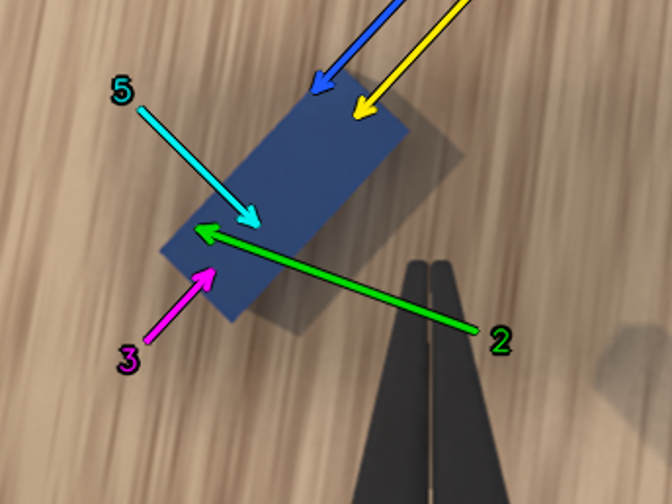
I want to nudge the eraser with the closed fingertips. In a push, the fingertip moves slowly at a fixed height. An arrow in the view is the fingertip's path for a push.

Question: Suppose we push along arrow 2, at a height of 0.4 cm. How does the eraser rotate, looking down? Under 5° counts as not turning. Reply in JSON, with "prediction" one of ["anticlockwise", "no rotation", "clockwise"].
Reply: {"prediction": "clockwise"}

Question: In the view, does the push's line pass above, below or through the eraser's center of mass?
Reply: Below it

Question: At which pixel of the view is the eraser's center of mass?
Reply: [289, 188]

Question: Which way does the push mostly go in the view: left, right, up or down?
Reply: left

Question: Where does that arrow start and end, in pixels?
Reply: From [475, 331] to [199, 229]
